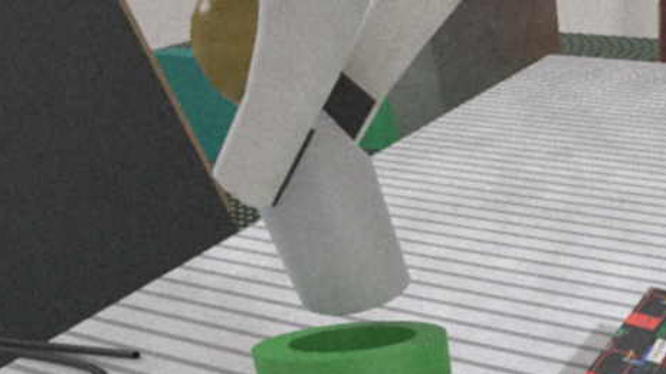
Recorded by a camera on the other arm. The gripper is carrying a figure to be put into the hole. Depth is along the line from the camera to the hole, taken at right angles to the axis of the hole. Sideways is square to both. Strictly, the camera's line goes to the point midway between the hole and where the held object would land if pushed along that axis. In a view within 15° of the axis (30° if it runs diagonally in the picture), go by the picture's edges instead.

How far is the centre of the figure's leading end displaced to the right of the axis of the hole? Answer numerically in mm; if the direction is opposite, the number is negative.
2
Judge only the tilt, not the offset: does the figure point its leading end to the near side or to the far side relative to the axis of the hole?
far side
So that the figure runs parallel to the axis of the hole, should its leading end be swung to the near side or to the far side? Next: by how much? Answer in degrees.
near side, 16 degrees
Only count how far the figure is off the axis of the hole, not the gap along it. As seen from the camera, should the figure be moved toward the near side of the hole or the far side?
near
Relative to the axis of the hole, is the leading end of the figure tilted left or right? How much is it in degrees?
right, 11 degrees
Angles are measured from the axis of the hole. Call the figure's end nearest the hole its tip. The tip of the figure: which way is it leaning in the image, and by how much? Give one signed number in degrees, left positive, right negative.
-11°
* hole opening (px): (355, 338)
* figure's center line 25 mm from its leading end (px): (312, 173)
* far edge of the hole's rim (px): (353, 327)
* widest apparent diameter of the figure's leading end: 106 px
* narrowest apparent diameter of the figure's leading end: 41 px
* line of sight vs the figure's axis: 66 degrees
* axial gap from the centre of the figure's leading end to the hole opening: 8 mm
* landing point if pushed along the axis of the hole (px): (363, 324)
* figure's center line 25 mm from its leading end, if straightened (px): (338, 167)
